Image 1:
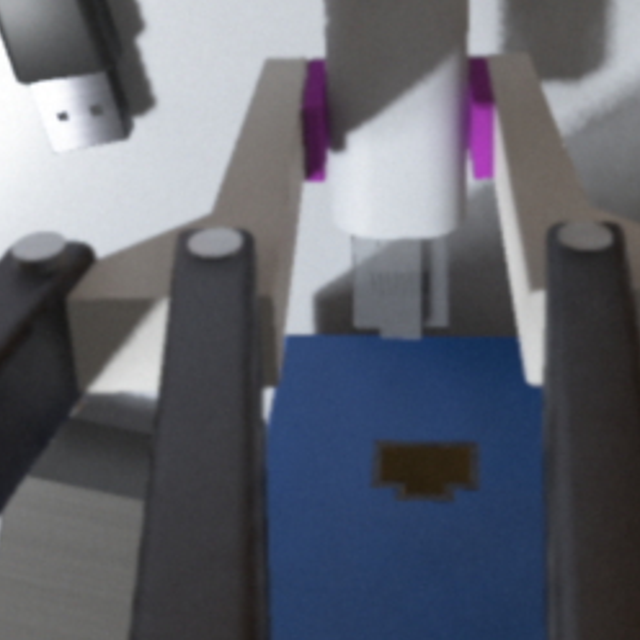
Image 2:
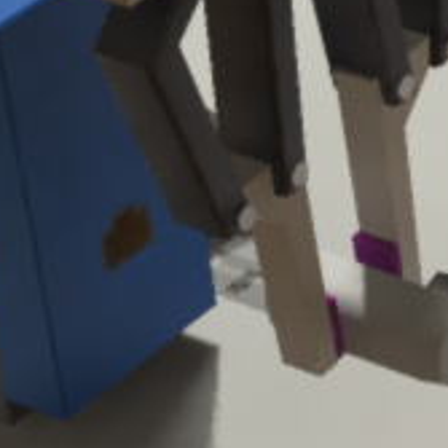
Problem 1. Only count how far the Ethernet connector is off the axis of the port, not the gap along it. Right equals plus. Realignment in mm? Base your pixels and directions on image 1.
2.9 mm
